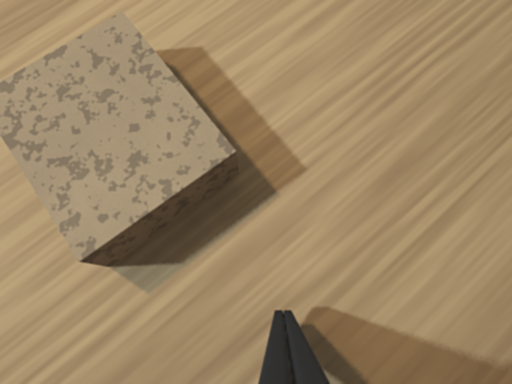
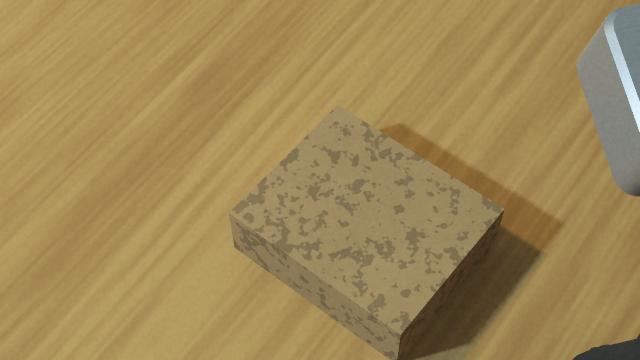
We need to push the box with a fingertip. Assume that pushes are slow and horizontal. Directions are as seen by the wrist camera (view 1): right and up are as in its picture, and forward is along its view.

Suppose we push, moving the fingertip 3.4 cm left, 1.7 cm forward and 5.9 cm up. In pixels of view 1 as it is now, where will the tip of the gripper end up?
(194, 165)

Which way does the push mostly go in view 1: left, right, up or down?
up

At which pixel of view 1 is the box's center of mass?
(115, 137)

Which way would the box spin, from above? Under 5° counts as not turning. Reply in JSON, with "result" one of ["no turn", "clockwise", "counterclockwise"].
{"result": "counterclockwise"}
